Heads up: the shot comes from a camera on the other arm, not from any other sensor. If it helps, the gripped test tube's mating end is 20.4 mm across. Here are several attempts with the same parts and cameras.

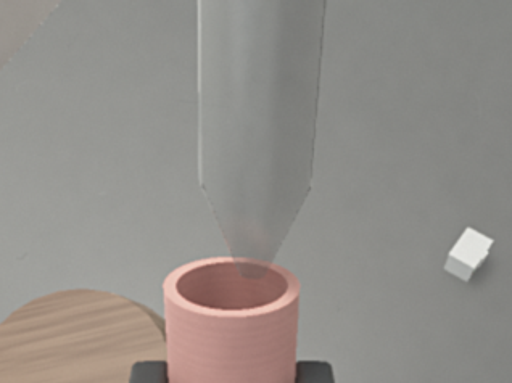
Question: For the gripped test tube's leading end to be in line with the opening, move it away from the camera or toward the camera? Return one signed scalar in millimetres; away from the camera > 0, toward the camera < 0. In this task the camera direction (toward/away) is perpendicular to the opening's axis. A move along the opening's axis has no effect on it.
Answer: -5

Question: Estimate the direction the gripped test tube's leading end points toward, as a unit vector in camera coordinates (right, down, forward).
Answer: [-0.02, 0.81, 0.58]

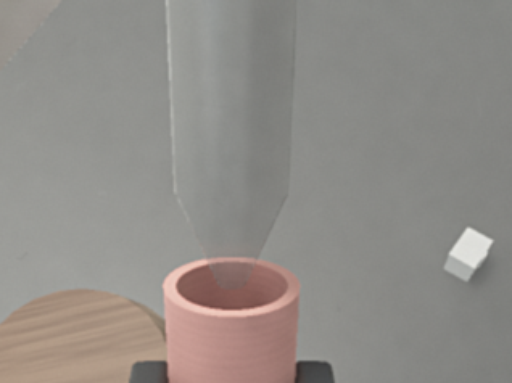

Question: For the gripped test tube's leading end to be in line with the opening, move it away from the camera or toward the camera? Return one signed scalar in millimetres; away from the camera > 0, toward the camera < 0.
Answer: 0

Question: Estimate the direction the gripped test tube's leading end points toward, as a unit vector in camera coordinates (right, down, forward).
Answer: [0.00, 0.84, 0.55]

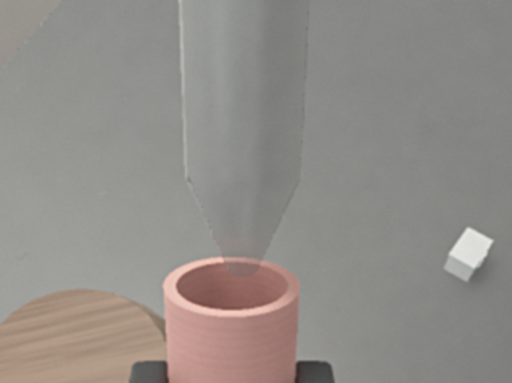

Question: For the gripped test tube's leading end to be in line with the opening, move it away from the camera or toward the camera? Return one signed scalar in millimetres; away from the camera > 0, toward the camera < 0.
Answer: 0

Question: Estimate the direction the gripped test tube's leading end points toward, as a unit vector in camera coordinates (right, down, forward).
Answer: [0.00, 0.84, 0.55]

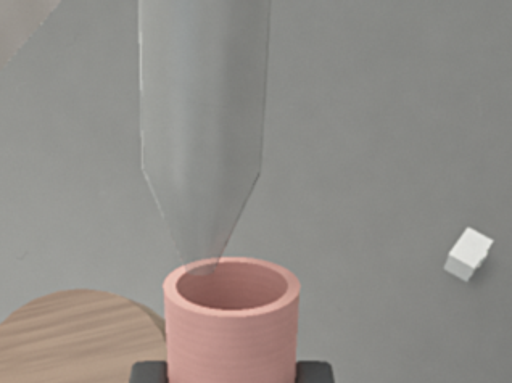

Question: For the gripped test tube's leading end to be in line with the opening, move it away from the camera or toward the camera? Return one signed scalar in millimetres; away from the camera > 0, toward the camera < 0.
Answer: 4

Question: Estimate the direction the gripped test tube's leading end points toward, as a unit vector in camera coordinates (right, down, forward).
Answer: [-0.04, 0.87, 0.49]

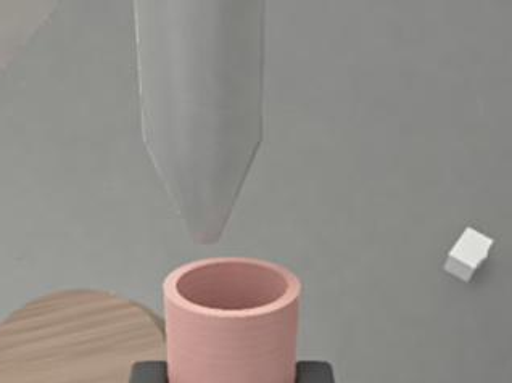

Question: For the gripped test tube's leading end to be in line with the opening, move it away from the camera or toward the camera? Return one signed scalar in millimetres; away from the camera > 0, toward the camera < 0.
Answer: -1

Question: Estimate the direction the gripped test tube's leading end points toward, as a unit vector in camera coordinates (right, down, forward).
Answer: [0.00, 0.84, 0.55]

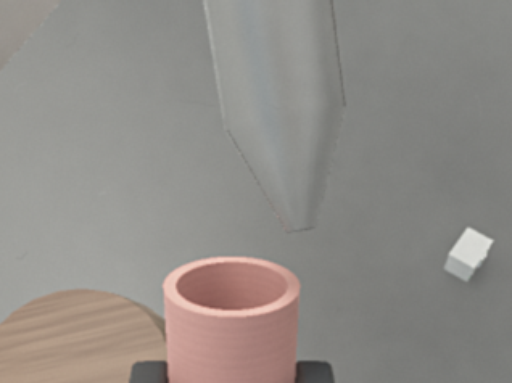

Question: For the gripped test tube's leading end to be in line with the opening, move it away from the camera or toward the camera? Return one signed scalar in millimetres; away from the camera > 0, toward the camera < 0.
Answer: 7

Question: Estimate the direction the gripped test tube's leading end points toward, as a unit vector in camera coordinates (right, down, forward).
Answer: [0.17, 0.96, 0.23]

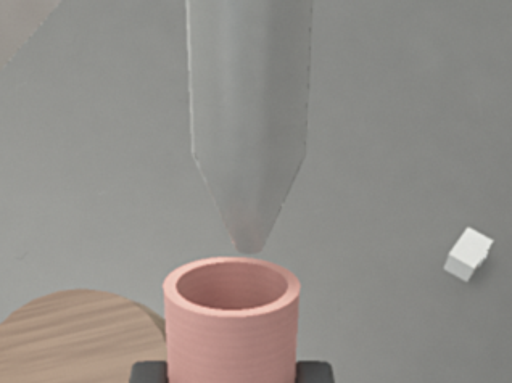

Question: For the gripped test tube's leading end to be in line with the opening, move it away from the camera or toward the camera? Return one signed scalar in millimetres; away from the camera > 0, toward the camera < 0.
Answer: -4

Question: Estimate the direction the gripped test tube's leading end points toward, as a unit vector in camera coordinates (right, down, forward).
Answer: [0.01, 0.84, 0.54]

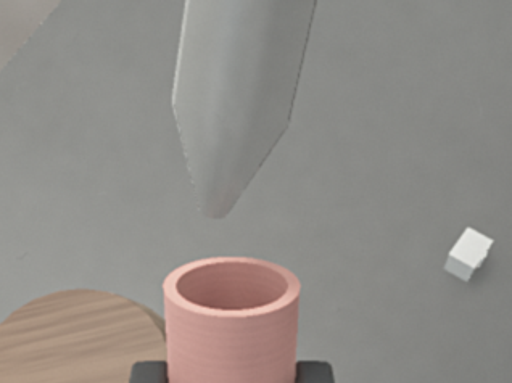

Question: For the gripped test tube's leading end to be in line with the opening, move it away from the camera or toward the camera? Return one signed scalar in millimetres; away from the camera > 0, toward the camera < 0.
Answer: -3

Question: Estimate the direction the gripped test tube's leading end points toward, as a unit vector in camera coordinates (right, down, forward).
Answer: [-0.19, 0.82, 0.54]
